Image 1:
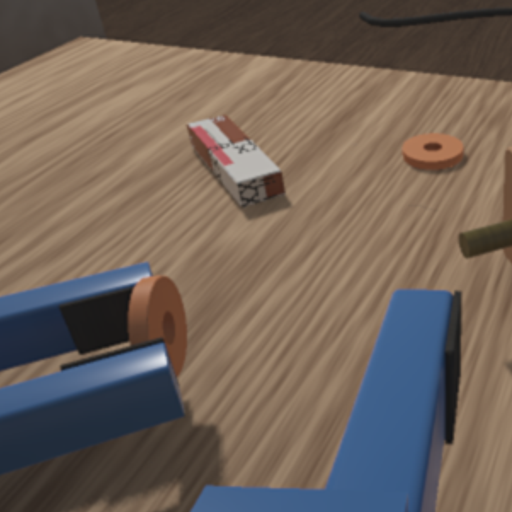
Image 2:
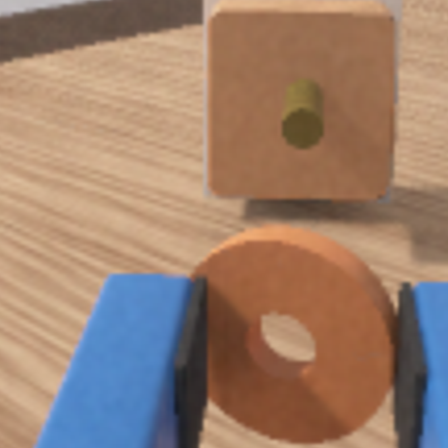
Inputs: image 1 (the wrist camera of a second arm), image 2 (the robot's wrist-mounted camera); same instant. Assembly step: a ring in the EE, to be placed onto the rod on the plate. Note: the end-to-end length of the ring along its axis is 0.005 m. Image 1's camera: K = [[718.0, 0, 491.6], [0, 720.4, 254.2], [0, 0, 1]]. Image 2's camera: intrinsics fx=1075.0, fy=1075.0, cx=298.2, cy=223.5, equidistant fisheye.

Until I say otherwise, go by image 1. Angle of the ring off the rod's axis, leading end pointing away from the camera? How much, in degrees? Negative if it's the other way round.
-17
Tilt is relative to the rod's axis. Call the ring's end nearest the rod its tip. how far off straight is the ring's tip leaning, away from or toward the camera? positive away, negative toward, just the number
-17°
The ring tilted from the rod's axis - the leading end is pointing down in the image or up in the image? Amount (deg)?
down, 10 degrees
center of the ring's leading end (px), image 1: (169, 327)
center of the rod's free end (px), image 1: (463, 245)
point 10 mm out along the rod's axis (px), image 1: (436, 253)
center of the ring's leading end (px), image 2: (294, 329)
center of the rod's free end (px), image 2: (302, 128)
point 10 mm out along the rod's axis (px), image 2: (302, 142)
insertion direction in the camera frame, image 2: [0.02, -0.37, 0.93]
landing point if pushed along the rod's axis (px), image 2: (302, 131)
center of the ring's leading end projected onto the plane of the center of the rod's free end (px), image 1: (463, 247)
